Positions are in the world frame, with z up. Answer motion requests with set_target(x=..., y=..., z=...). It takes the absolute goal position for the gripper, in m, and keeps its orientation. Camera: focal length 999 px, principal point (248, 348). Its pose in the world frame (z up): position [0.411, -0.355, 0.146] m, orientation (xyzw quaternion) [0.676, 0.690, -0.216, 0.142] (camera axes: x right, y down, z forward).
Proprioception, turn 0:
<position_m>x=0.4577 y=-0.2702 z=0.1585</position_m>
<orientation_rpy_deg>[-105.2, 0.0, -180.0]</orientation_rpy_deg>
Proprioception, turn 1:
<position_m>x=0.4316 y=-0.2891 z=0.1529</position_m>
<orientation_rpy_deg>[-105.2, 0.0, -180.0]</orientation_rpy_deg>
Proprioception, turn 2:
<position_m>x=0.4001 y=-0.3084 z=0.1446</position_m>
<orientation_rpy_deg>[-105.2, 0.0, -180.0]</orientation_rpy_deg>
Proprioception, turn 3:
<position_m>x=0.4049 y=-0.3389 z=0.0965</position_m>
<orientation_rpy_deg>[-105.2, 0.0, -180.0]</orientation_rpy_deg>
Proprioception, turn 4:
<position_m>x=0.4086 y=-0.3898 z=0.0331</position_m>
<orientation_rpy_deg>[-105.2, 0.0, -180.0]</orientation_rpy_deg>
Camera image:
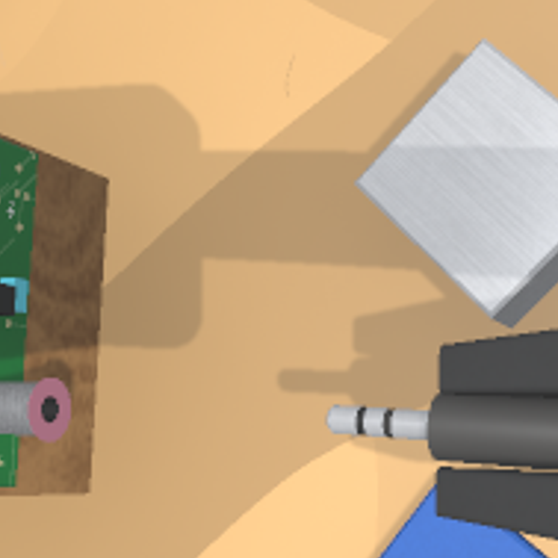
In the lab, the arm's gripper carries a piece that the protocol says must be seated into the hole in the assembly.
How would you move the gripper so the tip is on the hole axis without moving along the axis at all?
set_target(x=0.4085, y=-0.3898, z=0.0329)
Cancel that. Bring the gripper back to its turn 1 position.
set_target(x=0.4316, y=-0.2891, z=0.1529)
